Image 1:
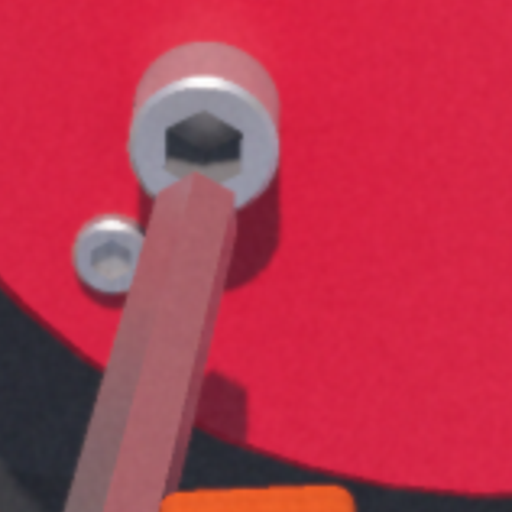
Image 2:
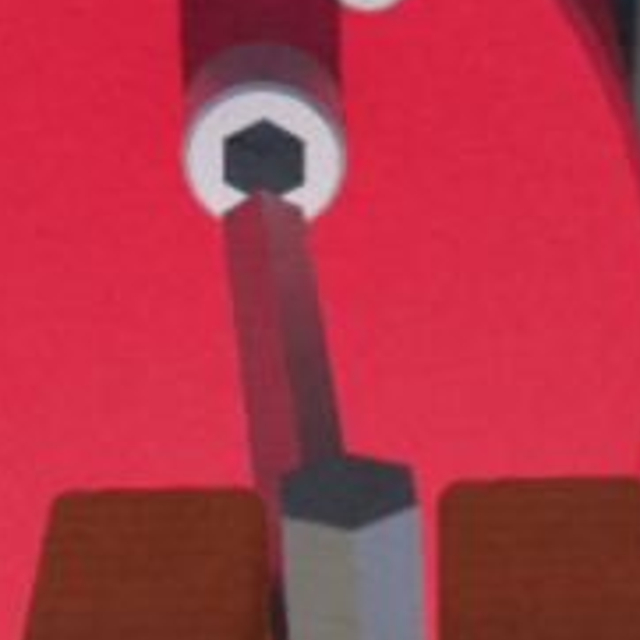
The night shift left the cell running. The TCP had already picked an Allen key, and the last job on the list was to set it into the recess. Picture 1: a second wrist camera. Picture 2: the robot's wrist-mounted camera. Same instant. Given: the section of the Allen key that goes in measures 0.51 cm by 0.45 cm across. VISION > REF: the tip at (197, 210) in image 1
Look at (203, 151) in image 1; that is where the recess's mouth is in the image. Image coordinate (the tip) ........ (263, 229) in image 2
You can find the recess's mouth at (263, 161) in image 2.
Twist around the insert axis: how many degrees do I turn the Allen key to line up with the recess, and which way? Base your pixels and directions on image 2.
5°, clockwise
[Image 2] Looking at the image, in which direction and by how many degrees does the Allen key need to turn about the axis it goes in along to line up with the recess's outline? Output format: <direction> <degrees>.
clockwise 5
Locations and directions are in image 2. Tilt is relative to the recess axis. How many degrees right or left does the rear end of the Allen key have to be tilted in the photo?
4° left.
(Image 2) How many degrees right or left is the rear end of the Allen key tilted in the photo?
4° right.
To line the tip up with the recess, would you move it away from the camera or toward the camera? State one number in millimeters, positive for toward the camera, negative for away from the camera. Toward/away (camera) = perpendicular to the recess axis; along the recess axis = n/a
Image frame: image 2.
0.0
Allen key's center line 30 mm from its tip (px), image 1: (133, 457)
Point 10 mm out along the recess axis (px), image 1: (196, 220)
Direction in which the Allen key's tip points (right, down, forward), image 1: [0.09, -0.55, 0.83]
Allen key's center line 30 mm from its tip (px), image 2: (305, 521)
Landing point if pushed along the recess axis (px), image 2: (263, 161)
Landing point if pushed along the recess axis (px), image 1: (203, 151)
